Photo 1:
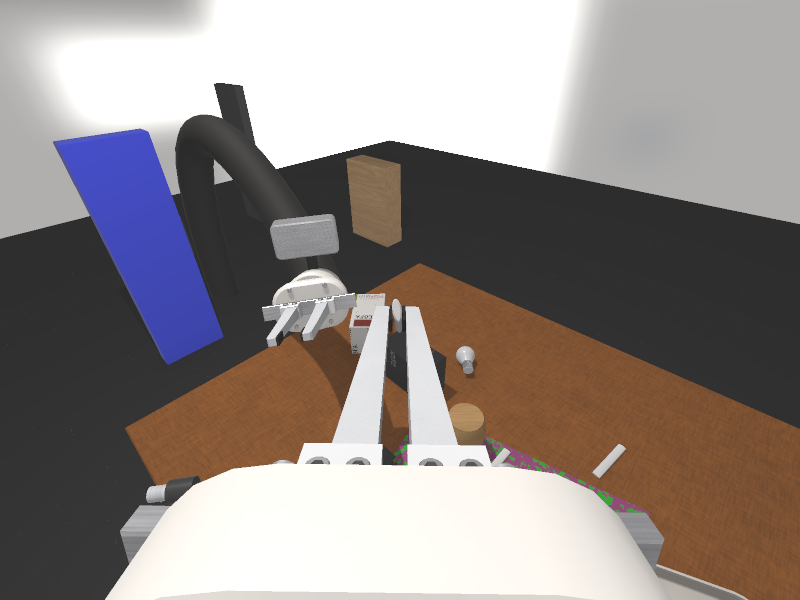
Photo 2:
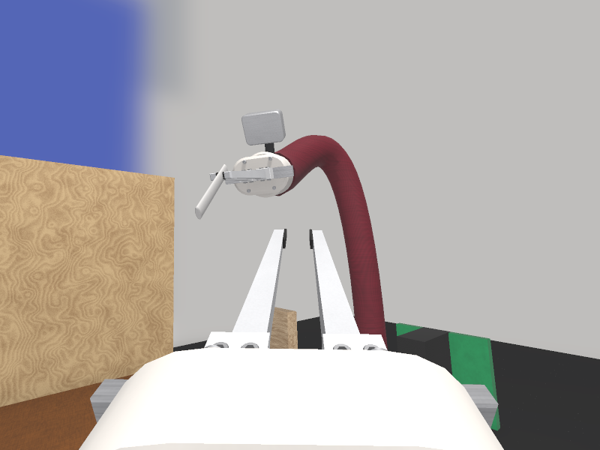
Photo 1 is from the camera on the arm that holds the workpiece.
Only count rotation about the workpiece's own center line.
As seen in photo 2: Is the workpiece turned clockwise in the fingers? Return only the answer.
yes
